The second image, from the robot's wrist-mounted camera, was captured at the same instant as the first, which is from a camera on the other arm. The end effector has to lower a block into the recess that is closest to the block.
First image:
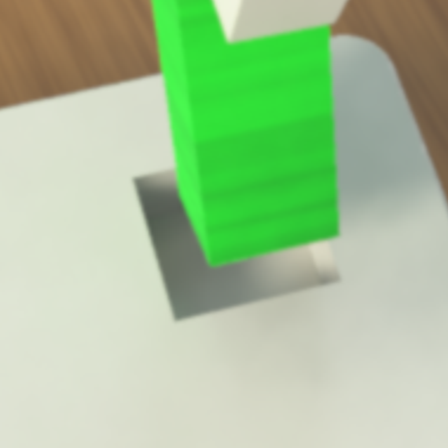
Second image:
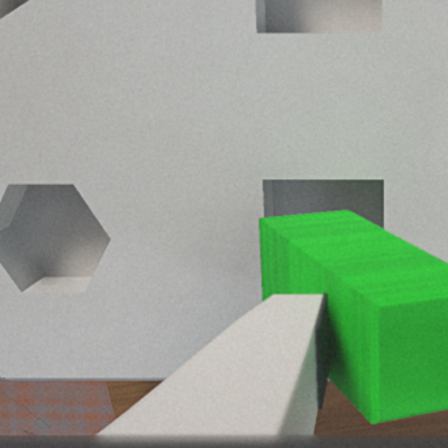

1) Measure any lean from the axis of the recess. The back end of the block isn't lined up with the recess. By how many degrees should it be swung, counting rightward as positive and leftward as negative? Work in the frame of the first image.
+6.5°

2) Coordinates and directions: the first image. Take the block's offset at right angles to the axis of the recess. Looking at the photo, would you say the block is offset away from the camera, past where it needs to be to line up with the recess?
No

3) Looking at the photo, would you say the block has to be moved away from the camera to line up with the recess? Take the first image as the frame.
Yes

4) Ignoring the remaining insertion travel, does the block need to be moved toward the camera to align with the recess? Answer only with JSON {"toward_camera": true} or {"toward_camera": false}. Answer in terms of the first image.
{"toward_camera": false}

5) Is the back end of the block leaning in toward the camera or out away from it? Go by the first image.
away

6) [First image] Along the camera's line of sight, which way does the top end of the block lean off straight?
Away from the camera

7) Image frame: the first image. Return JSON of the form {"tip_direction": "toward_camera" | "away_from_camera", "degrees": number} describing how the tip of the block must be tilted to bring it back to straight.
{"tip_direction": "away_from_camera", "degrees": 23.5}

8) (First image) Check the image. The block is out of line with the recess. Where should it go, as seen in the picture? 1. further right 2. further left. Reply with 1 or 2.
2

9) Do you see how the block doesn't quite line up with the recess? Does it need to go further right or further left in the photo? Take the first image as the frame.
It needs to go further left.

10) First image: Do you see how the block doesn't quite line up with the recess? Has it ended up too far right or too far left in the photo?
It's ended up too far right.
